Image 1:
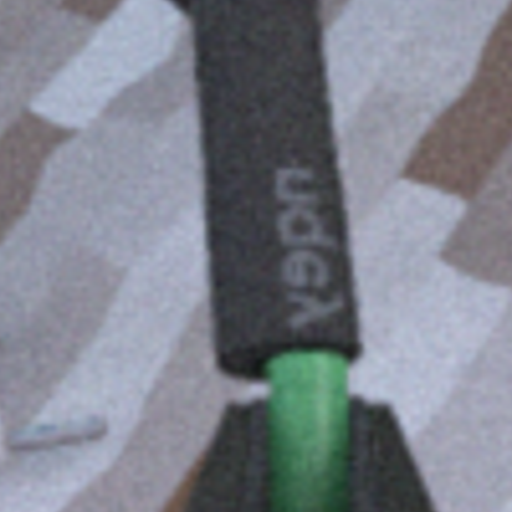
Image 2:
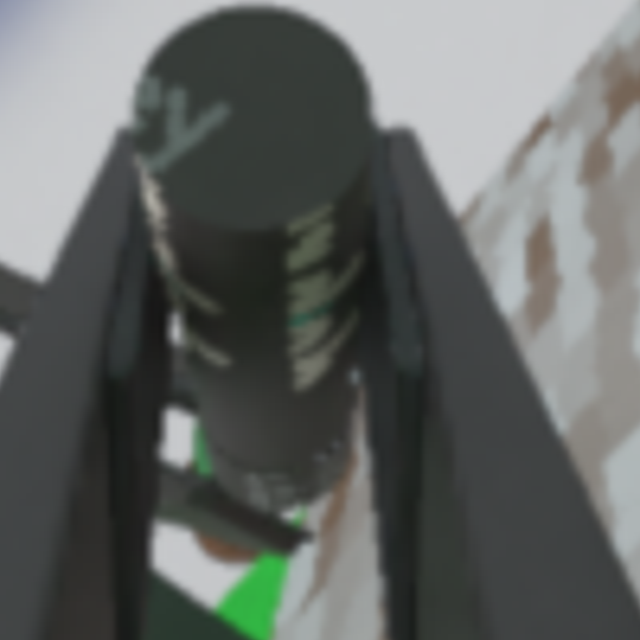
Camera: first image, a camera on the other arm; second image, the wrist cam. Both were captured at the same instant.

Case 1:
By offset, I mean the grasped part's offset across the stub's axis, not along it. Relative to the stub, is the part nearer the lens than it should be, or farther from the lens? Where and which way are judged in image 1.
Farther
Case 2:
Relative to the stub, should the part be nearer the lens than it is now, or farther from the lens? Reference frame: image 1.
Nearer
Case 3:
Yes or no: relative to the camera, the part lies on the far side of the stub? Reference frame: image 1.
Yes
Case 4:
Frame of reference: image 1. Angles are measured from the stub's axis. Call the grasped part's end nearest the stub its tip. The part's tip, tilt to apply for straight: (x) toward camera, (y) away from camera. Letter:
x
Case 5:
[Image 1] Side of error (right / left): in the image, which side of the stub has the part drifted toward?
Left
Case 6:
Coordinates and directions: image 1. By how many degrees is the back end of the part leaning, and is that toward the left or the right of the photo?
5°, toward the left.
